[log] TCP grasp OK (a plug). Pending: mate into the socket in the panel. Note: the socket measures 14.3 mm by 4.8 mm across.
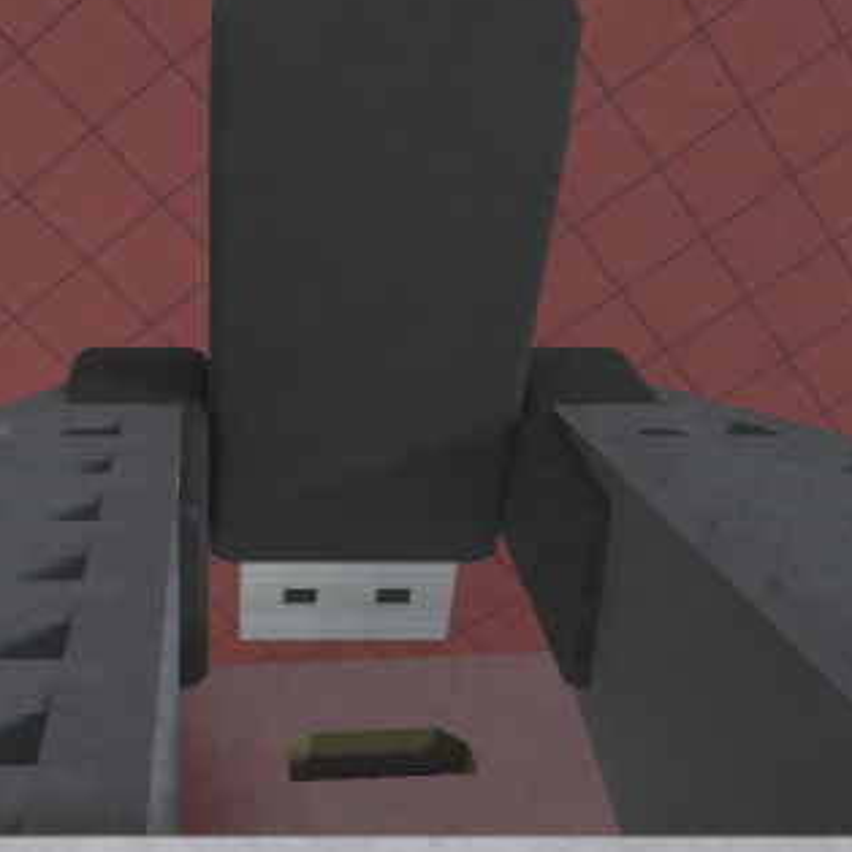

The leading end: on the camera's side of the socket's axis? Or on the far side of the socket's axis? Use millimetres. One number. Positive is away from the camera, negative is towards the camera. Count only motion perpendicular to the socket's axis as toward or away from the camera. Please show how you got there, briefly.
Leading end at (340, 617), socket at (379, 753)
Gap along the axis ≈ 15.6 mm
Pushed straight in, it lands at (326, 769)
Its miss has a component of 22.5 px towards the camera
Scale that way ≈ 9.88 px/mm
Offset = 22.5 / 9.88 = 2.3 mm
Final answer: -2.3
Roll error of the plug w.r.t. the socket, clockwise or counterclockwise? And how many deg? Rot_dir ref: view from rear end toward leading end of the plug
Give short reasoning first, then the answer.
Across its leading end, its midline runs from (239, 617) to (441, 617)
Matched to the socket, that would run from (239, 622) to (440, 612)
So it's rolled about 4° clockwise
Final answer: clockwise, 4°
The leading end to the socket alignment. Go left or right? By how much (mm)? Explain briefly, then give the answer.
Leading end at (340, 617), socket at (379, 753)
Gap along the axis ≈ 15.6 mm
Pushed straight in, it lands at (326, 769)
Its miss has a component of 50.4 px left
Scale that way ≈ 13.19 px/mm
Offset = 50.4 / 13.19 = 3.8 mm
Final answer: right, 3.8 mm
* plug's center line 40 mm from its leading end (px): (385, 69)
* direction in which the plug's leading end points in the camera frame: [0.00, 0.77, 0.64]
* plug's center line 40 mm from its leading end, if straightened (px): (390, 53)
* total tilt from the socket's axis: 3°
